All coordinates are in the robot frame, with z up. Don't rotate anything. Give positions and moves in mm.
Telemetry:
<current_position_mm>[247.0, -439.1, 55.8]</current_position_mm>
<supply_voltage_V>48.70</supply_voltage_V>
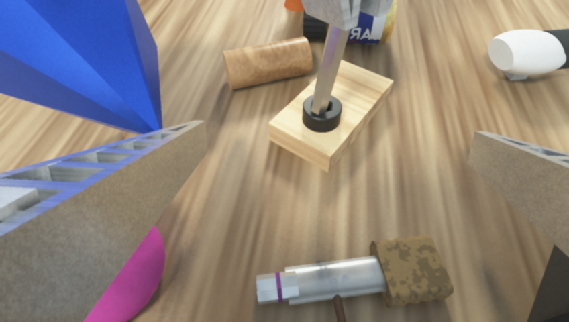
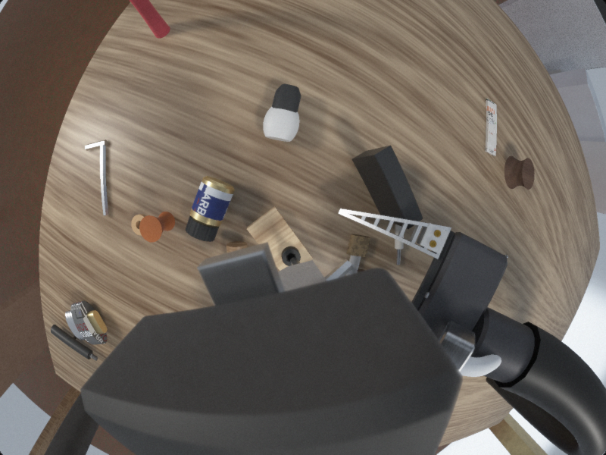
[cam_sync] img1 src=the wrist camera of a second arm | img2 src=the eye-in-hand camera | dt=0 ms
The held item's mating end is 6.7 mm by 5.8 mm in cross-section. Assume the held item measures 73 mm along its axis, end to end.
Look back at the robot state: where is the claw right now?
[247.0, -439.1, 55.8]
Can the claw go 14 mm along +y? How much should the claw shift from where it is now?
[0.0, 14.0, 0.0]
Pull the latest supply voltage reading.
48.70 V
